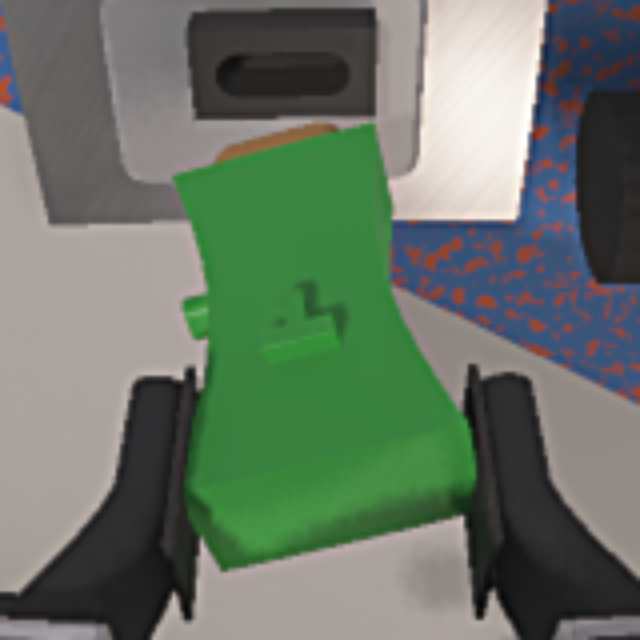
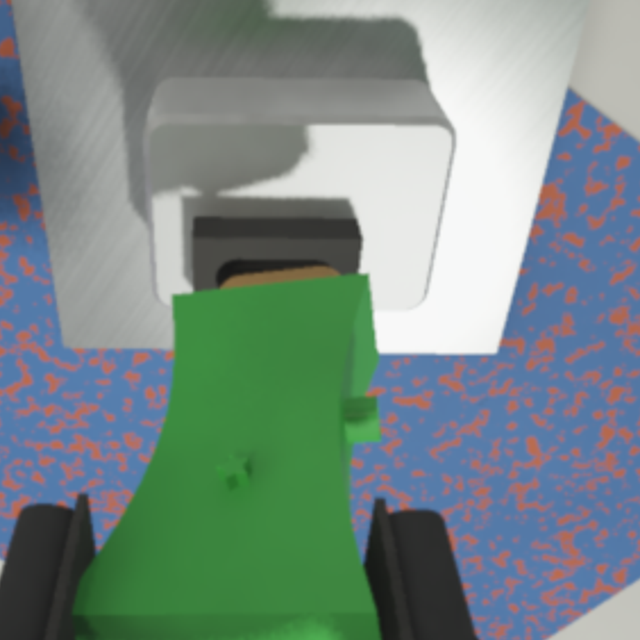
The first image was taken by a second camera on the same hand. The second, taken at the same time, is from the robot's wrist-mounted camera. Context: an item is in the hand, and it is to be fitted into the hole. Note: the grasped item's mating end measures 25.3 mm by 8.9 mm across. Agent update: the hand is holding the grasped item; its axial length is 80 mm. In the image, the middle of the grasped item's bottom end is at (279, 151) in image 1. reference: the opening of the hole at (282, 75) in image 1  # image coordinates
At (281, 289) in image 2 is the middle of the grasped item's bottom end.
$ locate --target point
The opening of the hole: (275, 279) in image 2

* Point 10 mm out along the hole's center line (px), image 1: (280, 100)
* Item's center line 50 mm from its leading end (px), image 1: (308, 335)
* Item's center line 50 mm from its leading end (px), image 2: (254, 472)
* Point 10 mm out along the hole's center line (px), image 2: (277, 304)
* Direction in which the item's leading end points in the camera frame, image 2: [0.14, -0.60, 0.79]
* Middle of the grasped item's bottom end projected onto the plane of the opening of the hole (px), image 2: (278, 249)
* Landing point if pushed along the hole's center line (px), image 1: (282, 107)

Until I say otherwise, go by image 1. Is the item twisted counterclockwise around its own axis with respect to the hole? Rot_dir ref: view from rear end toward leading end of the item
Yes

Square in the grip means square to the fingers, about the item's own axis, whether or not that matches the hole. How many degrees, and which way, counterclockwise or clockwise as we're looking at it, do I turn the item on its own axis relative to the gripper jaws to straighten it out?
12 degrees clockwise

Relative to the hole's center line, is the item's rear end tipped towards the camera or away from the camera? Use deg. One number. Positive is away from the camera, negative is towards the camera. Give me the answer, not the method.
-1

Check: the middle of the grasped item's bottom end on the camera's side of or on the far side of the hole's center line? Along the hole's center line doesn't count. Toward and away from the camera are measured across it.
Far side

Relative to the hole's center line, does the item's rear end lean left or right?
Right

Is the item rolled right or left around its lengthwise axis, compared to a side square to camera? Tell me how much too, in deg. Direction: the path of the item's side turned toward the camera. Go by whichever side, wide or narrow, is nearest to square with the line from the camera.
Left, 7°
